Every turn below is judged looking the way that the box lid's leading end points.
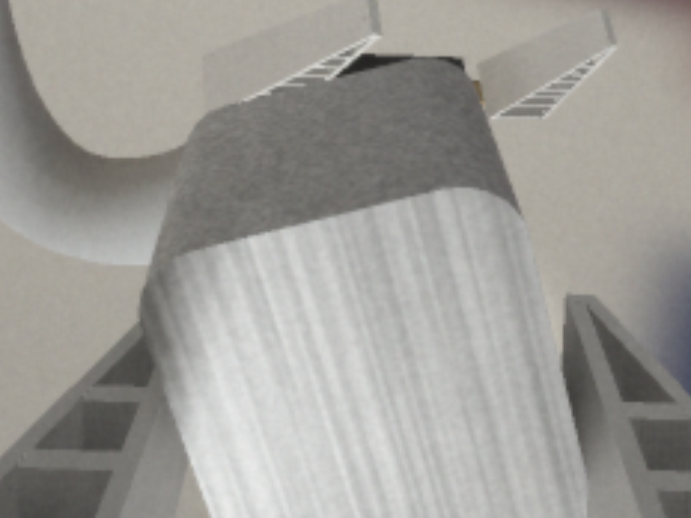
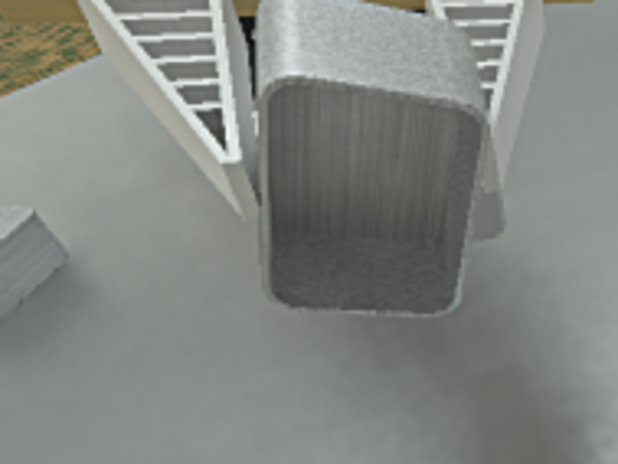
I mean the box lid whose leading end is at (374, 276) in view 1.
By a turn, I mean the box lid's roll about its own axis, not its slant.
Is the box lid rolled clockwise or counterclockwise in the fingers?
counterclockwise
